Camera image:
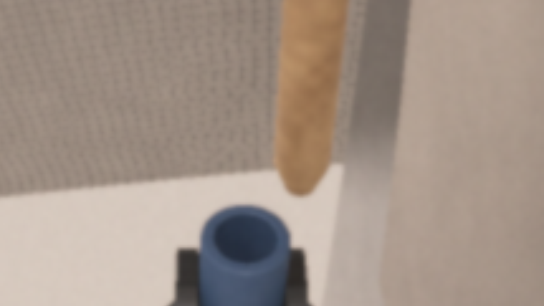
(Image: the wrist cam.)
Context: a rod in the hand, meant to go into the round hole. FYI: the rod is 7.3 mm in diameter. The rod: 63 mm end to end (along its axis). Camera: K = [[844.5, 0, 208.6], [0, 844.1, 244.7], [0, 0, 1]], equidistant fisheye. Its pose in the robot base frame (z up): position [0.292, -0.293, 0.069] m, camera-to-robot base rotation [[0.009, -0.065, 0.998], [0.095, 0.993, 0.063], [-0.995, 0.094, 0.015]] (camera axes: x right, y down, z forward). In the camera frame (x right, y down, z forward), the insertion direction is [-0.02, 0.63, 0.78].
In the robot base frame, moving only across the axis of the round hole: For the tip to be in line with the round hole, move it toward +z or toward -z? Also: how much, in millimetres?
+z, 8 mm
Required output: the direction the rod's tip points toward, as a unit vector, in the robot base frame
[0.70, 0.71, 0.07]
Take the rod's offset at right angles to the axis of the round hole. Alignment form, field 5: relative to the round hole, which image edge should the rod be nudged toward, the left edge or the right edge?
Left edge
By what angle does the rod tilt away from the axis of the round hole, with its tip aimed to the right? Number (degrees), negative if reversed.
1.7
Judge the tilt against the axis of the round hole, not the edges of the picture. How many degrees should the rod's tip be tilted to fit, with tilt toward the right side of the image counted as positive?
-1.7°
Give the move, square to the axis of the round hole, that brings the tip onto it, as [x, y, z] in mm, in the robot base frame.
[-6.0, 5.5, 7.9]
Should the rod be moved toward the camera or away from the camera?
toward the camera
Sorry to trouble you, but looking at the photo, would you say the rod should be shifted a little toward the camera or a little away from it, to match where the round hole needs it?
toward
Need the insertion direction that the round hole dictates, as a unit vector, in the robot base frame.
[0.74, 0.67, 0.09]
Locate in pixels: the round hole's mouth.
[246, 236]
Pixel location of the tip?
[299, 185]
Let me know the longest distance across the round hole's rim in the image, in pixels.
64 px
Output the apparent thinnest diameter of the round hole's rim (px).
49 px
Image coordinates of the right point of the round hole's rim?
[277, 240]
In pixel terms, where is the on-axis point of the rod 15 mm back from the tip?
[307, 97]
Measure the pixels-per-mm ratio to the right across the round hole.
7.9
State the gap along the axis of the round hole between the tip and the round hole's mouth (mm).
0 mm
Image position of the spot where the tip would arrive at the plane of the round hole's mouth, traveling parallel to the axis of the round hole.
[299, 187]
